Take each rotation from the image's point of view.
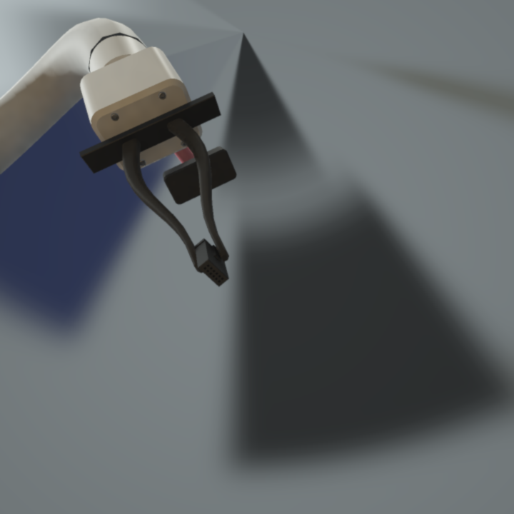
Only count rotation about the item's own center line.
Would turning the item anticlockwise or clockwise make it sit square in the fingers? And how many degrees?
17° clockwise
